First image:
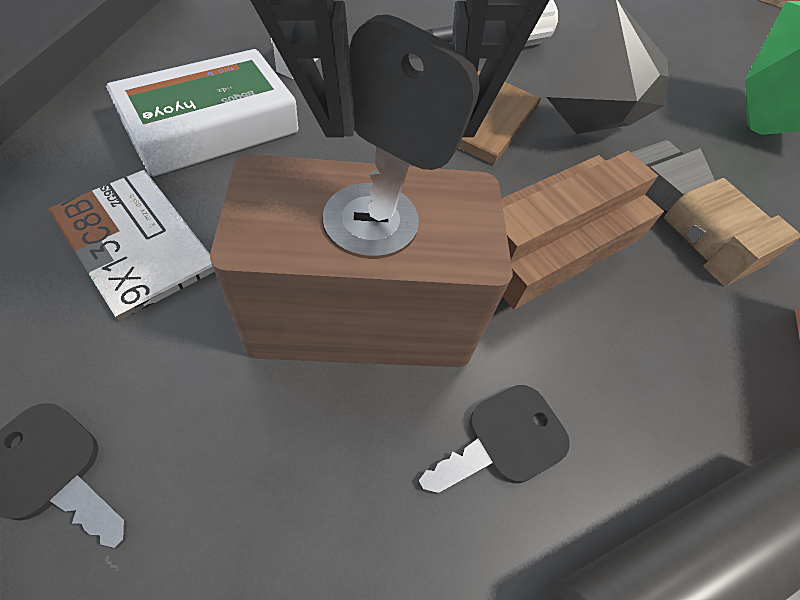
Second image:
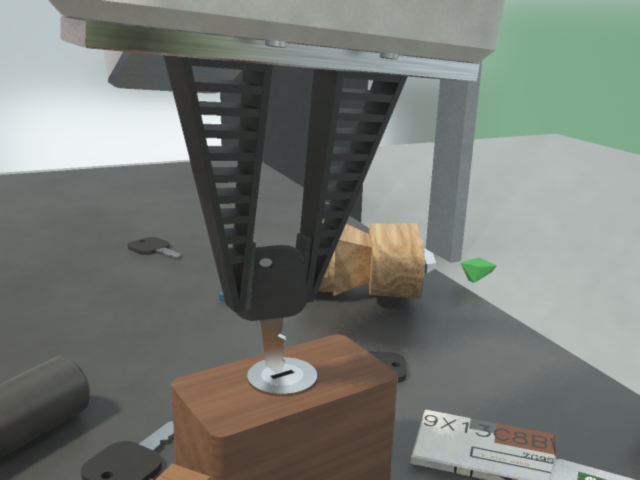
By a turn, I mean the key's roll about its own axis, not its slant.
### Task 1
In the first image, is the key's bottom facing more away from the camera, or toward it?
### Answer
Away
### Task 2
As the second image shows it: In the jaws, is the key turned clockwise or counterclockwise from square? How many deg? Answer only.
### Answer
Clockwise, 26.9 degrees
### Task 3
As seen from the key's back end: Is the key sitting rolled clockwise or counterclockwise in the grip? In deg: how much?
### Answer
Clockwise, 26.9 degrees
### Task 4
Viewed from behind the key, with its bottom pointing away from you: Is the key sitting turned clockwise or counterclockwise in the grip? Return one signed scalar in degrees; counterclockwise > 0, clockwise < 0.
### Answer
-26.9
